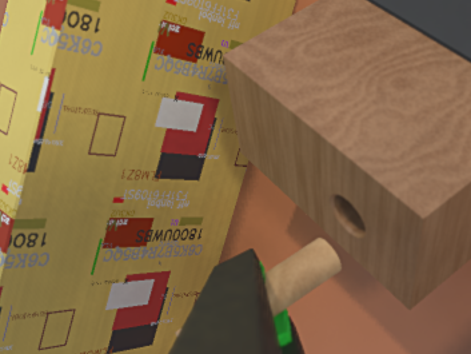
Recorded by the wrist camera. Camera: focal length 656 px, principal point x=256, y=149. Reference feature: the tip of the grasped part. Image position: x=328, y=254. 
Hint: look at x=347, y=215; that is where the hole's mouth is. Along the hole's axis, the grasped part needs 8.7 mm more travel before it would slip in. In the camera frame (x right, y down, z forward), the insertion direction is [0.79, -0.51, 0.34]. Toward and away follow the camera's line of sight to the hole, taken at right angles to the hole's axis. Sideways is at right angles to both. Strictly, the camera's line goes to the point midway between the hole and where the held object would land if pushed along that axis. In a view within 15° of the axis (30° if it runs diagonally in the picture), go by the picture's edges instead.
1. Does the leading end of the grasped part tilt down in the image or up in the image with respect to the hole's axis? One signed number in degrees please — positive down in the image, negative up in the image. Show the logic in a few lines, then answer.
Leading end at x=328, y=254
10 mm back along its center line: x=291, y=280
If it were straight, that would be at x=292, y=282
The difference has a component of 2.4 px up in the image
At about 4.92 px/mm, that's 2.4 / 4.92 = 0.5 mm
Its back end leans asin(0.5 / 10) = 3° that way, so its leading end points down in the image
Answer: 3

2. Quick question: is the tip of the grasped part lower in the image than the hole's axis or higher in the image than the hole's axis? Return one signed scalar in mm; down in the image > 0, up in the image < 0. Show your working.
Leading end at x=328, y=254, hole at x=347, y=215
Gap along the axis ≈ 8.7 mm
Pushed straight in, it lands at x=358, y=232
Its miss has a component of 19.6 px down in the image
Scale that way ≈ 4.68 px/mm
Offset = 19.6 / 4.68 = 4.2 mm
Answer: 4.2

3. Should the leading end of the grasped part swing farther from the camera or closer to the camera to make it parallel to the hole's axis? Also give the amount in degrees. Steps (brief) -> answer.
If it were straight, the grasped part would be seen about 70° from end-on
It's seen about 69° from end-on
Its back end leans 70 - 69 = 1° closer to the camera, so its leading end points farther from the camera
Answer: Closer, 1°
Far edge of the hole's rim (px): x=340, y=221
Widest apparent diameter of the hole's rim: 47 px
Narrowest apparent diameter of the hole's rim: 18 px
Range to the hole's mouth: 14.5 cm
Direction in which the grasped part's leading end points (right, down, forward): [0.81, -0.47, 0.35]
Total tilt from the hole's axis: 3°
